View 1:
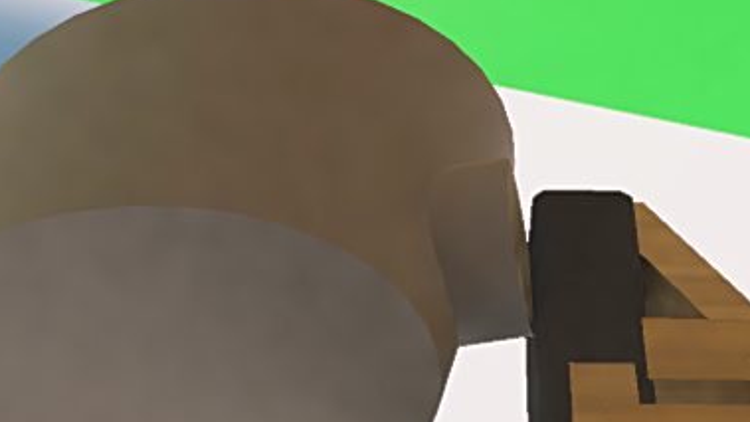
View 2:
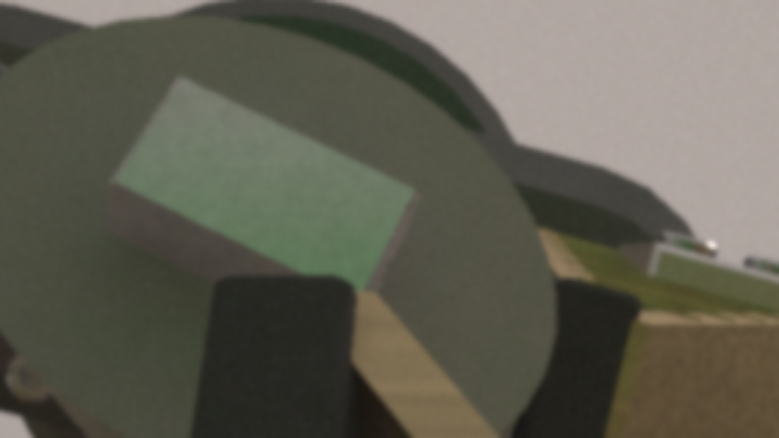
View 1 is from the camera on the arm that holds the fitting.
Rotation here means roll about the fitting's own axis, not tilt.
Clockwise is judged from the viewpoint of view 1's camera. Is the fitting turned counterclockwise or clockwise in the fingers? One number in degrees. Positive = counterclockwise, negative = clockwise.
12
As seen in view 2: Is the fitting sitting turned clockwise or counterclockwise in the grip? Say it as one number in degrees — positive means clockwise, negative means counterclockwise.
12
